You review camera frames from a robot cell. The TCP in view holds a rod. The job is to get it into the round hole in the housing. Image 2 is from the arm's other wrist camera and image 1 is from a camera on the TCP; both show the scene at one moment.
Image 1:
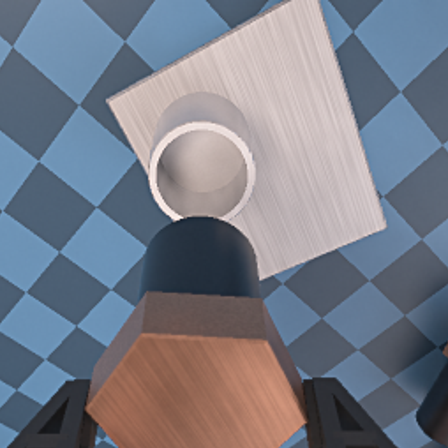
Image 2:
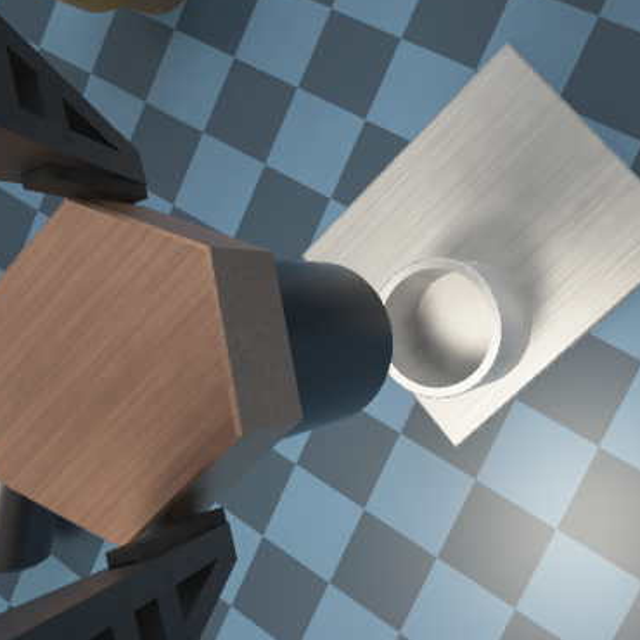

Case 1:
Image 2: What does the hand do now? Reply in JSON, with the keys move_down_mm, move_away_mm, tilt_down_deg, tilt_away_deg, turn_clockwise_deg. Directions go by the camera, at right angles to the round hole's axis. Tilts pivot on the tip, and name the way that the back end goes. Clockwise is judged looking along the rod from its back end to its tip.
{"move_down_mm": 0.0, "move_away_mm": -0.2, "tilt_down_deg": 0, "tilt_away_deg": 0, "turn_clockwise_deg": 0}
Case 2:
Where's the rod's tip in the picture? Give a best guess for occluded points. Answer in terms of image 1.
(200, 266)
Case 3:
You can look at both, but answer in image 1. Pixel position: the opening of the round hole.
(201, 177)
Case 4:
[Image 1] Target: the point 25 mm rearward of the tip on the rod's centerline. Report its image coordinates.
(199, 323)
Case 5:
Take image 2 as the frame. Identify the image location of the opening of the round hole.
(434, 328)
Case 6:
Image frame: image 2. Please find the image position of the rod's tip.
(324, 341)
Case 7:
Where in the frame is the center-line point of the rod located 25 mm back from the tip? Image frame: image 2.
(245, 351)
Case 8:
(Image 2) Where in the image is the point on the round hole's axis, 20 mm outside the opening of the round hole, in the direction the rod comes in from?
(402, 332)
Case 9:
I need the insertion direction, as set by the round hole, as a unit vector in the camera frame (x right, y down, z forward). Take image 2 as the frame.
[0.34, 0.02, 0.94]
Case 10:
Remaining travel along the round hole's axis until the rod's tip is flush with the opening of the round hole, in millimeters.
55 mm
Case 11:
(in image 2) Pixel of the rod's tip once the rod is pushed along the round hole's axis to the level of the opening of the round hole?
(434, 328)
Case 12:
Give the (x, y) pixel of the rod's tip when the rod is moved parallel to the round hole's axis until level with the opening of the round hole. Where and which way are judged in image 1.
(201, 177)
